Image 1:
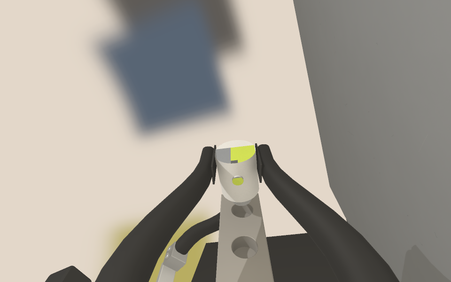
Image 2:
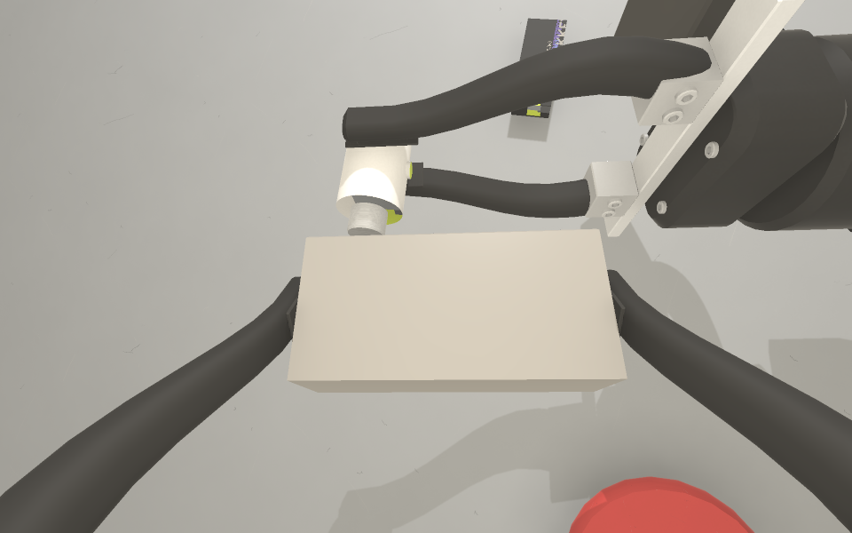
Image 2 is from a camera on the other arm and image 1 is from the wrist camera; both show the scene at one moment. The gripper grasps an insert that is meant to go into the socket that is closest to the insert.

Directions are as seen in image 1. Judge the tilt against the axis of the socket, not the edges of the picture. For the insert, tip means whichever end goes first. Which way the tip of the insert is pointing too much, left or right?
It points too much to the right.

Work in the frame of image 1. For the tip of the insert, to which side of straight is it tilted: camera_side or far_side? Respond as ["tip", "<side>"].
["tip", "far_side"]

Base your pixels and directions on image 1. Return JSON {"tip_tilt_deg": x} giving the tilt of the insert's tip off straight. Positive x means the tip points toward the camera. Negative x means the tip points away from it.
{"tip_tilt_deg": -6}

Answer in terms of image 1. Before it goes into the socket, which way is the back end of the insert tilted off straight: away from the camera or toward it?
The back end is tilted 6° toward the camera.

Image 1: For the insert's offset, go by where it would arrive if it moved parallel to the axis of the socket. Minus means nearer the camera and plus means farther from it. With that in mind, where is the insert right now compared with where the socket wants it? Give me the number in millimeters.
+1.8 mm

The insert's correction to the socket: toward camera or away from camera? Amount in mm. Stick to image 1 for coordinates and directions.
Toward camera, 1.8 mm.

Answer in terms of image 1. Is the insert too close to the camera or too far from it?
Too far
